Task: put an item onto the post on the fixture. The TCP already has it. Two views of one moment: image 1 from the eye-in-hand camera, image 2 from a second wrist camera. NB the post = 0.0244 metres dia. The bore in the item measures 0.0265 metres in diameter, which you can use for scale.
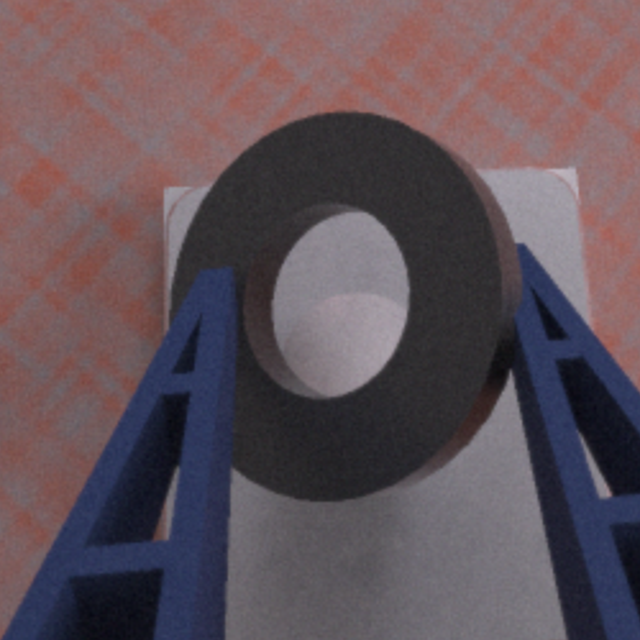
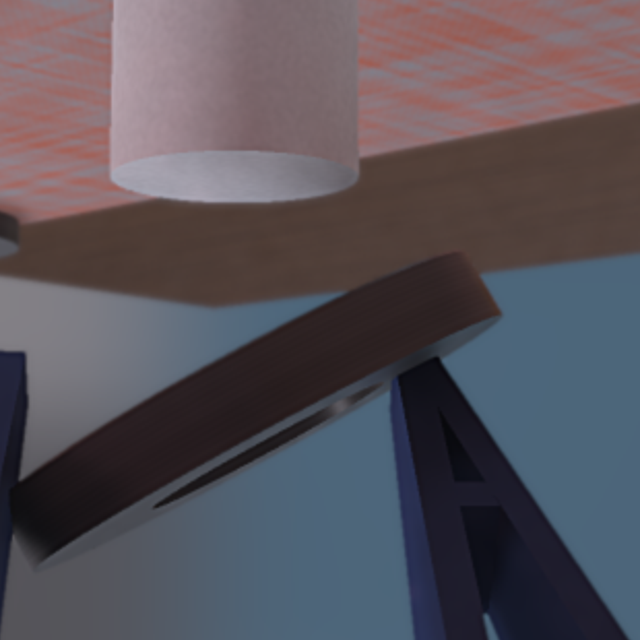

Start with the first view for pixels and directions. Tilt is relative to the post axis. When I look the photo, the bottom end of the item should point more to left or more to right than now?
left
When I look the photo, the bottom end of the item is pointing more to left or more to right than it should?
right
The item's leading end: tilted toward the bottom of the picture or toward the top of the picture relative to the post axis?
up
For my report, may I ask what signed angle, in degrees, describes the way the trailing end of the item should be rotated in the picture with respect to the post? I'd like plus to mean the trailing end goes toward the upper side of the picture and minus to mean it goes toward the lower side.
+2.9°
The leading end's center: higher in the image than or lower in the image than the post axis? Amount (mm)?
7.4 mm higher
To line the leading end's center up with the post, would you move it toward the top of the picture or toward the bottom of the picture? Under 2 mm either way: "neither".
down
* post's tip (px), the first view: (357, 370)
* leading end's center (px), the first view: (350, 303)
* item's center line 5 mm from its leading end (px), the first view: (332, 300)
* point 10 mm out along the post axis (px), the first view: (356, 363)
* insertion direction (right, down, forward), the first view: [-0.03, 0.31, 0.95]
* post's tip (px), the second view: (234, 178)
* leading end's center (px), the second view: (232, 380)
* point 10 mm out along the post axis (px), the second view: (233, 278)
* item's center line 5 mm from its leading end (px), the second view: (256, 424)
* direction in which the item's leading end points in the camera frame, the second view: [-0.47, -0.86, 0.18]
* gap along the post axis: 19.2 mm
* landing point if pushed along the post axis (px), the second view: (234, 193)
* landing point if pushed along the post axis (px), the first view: (352, 323)
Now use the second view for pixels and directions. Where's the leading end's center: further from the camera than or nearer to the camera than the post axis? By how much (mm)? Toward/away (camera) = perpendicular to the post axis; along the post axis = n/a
7.4 mm further
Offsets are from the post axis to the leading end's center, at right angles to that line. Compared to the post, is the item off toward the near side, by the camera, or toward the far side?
Toward the far side, 7.4 mm.
